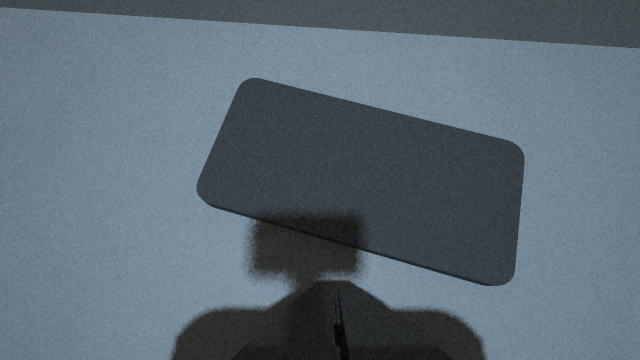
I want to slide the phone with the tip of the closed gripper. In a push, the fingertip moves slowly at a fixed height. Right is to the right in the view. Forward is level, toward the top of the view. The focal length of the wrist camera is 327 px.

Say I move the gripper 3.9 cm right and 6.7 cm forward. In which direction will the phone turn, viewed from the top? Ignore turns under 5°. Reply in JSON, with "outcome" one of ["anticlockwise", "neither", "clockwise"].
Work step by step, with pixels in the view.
The push goes from (333, 292) to (404, 159).
In the view, it goes mostly up.
The center of mass is at (362, 173).
The push's line passes right of the center of mass.
Pushing up, right of the center of mass, turns it counterclockwise.
Answer: {"outcome": "anticlockwise"}
